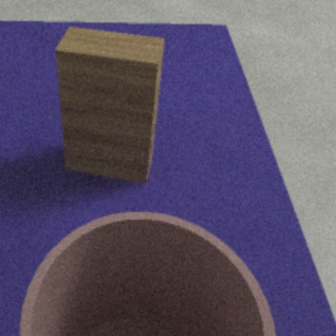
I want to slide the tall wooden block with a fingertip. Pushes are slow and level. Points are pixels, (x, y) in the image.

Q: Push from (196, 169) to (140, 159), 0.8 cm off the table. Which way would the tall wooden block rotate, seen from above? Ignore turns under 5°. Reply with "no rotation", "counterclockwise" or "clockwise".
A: no rotation

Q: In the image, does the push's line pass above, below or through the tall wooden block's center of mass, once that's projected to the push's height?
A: Through it

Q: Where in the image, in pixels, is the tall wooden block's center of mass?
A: (110, 109)

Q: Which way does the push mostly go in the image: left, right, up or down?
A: left
